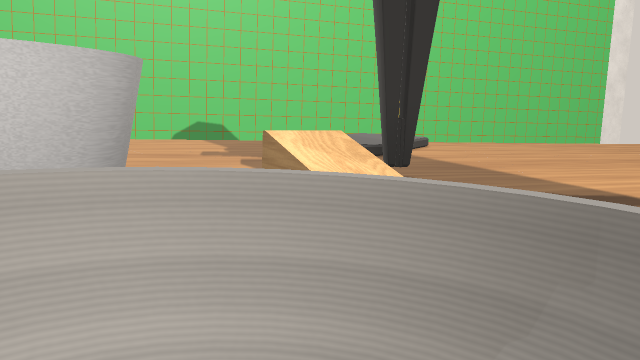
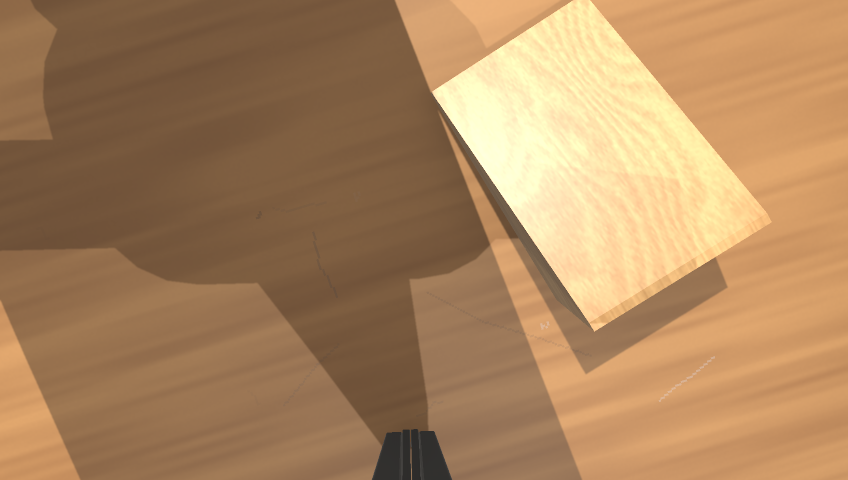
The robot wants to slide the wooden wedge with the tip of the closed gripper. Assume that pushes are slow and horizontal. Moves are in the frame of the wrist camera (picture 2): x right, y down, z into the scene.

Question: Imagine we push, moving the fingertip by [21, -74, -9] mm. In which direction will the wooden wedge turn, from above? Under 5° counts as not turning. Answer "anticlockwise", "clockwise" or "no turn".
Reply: clockwise
